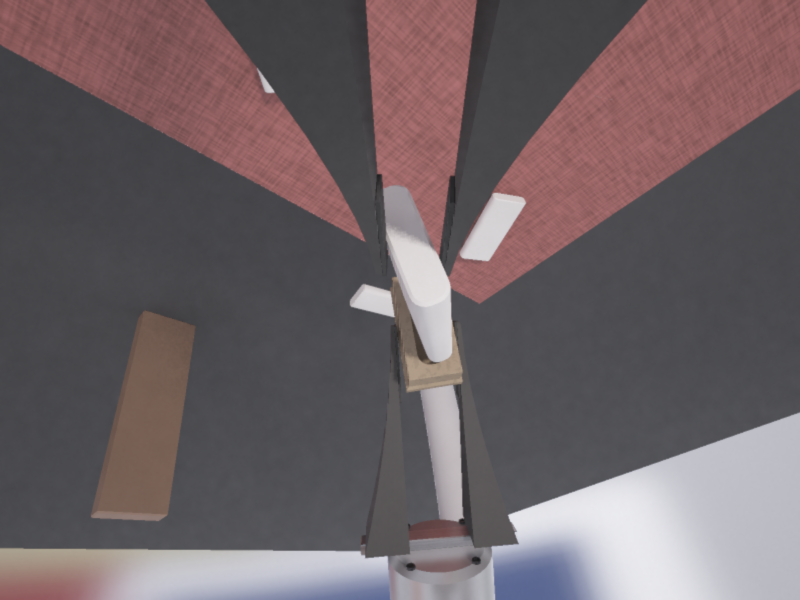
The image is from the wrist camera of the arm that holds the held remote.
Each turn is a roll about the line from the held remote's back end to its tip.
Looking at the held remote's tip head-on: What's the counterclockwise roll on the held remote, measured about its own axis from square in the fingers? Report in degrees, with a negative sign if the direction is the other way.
-23
